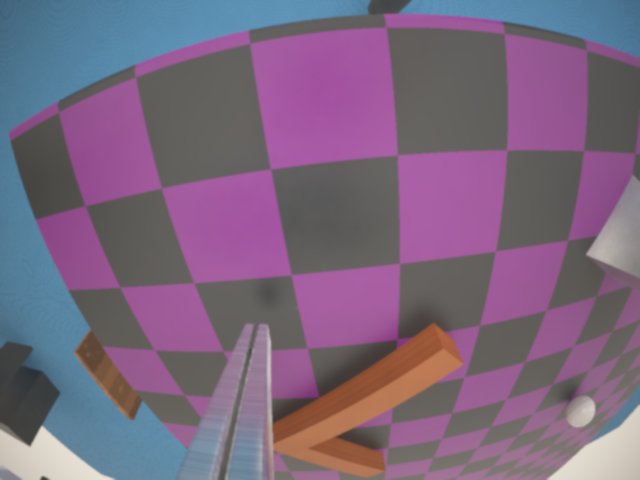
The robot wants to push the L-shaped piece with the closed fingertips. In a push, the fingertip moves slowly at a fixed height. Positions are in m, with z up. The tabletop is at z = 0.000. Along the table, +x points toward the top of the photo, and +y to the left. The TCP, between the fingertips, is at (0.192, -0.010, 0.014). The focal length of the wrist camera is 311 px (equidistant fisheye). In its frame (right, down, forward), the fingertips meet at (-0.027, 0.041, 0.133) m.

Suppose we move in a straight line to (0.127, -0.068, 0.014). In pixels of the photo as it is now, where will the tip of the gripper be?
(371, 408)

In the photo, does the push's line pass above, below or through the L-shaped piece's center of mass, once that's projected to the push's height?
Above it

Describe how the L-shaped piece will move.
It slides, and turns clockwise by about 15° (seen from above).

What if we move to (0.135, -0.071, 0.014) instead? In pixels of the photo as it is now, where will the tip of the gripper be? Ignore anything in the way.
(377, 401)
